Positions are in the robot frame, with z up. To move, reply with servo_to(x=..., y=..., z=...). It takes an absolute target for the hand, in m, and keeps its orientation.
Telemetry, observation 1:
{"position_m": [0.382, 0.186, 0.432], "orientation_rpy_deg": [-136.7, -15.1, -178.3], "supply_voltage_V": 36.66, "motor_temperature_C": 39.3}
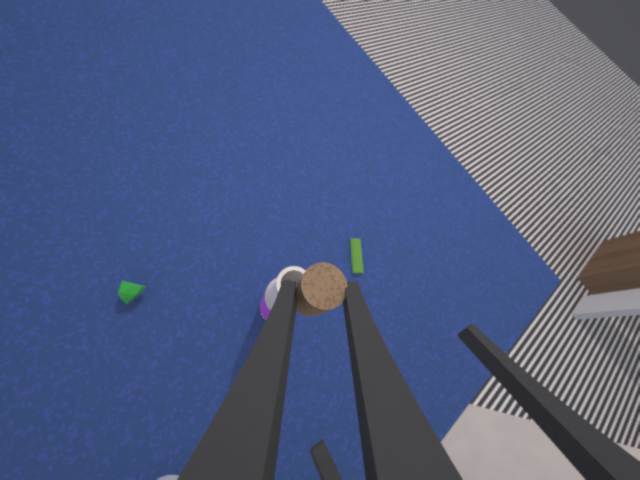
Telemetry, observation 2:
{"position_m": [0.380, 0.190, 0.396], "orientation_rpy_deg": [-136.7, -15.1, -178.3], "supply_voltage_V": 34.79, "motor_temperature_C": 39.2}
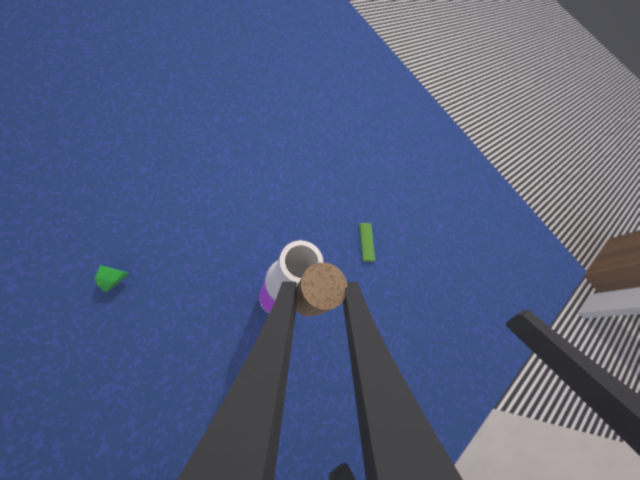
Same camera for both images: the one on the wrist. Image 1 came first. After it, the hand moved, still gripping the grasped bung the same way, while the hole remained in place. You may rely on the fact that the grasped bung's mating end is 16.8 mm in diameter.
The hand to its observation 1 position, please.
servo_to(x=0.382, y=0.186, z=0.432)
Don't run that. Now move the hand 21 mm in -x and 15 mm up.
servo_to(x=0.359, y=0.190, z=0.411)
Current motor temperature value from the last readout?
39.2 C
